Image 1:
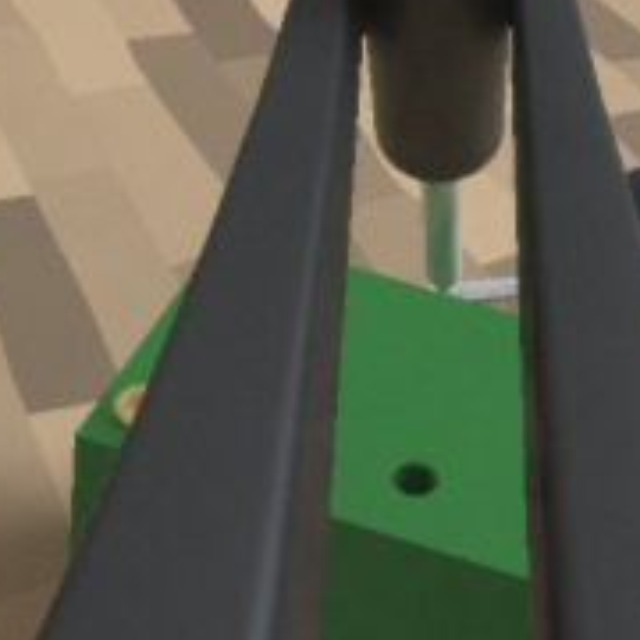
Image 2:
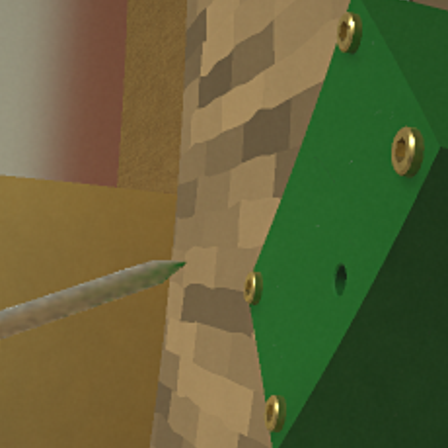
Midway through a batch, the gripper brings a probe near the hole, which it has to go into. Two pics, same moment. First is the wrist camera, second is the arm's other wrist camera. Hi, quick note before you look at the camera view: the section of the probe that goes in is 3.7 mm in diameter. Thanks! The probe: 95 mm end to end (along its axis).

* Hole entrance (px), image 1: (413,477)
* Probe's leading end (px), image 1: (443,291)
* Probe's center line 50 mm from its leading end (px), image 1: (437,44)
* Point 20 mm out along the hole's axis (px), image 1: (438,336)
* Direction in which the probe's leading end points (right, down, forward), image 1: [0.00, 0.55, 0.83]
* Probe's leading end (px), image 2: (185,262)
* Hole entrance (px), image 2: (339,280)
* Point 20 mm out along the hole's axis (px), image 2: (223,264)
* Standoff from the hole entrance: 26.2 mm
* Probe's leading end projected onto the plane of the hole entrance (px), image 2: (339,283)
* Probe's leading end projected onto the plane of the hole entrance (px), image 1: (411,480)
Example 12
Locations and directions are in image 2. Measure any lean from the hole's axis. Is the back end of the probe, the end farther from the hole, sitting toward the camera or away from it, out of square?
Toward the camera
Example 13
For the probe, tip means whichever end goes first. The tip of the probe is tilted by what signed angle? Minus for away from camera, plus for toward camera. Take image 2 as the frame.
-24°
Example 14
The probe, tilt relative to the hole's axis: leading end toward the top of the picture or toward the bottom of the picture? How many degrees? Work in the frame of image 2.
Up, 20°
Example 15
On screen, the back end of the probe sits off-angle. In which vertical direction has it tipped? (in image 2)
Down
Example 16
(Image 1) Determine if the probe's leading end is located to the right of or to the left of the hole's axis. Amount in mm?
Left, 0.2 mm
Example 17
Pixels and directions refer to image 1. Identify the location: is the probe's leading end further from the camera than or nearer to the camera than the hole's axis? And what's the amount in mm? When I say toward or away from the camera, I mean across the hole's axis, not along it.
Nearer, 0.4 mm
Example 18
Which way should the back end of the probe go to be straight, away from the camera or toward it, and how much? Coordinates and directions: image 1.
Away from the camera, 31 degrees.
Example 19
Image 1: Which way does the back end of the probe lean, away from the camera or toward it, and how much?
Toward the camera, 31 degrees.
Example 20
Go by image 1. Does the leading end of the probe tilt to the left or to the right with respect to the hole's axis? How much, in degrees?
Right, 4°
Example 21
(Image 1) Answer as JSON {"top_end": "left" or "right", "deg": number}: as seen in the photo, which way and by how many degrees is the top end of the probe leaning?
{"top_end": "left", "deg": 4}
